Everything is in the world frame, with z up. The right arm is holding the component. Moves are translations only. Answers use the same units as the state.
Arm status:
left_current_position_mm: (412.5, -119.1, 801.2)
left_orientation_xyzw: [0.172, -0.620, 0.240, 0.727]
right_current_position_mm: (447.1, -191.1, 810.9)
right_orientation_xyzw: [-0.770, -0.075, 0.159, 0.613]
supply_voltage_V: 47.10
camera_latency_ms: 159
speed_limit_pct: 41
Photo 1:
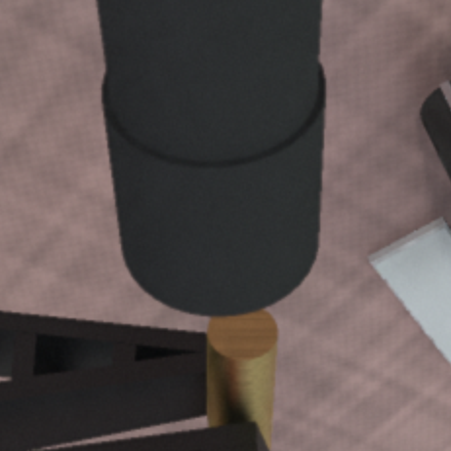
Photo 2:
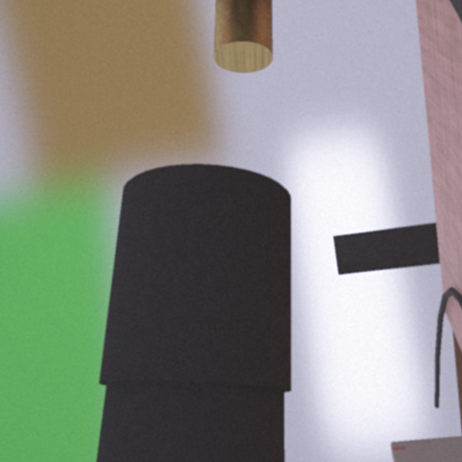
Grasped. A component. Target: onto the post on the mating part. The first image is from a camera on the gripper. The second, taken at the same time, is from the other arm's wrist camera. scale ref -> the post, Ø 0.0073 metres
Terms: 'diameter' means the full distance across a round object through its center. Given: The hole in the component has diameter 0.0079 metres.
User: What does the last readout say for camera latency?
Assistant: 159 ms
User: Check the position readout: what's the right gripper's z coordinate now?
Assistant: 810.9 mm
